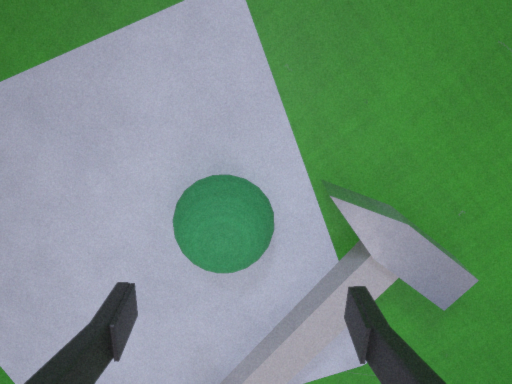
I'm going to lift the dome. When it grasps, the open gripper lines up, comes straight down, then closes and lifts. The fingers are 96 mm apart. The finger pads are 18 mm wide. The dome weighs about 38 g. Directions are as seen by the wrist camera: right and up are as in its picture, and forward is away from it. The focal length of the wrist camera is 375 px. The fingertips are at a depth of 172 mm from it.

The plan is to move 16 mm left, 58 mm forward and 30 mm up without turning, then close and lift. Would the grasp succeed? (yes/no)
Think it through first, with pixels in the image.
Open fingertips: [141, 222] and [297, 225]
Their height above the table: 3 mm
Way in: clear.
The fingers overlap it by 28 mm from their tips.
Width at the pads: 61 mm
Once gripped, the pads press on it about 5° from head-on.
Weight: about 38 g
Center of mass: [223, 230], 0 mm horizontally from the middle of where it's gripped
The pads can hold that.
Answer: yes

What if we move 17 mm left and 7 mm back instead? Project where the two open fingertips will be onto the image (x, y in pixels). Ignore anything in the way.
[93, 303] and [311, 306]

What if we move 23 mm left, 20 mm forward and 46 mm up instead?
[103, 196] and [292, 201]

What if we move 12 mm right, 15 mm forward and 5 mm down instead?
[171, 300] and [363, 303]

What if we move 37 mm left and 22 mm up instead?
[54, 250] and [265, 254]

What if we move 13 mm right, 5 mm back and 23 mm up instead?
[163, 250] and [377, 254]

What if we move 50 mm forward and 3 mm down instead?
[163, 280] and [325, 283]

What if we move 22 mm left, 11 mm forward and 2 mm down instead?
[98, 296] and [295, 299]
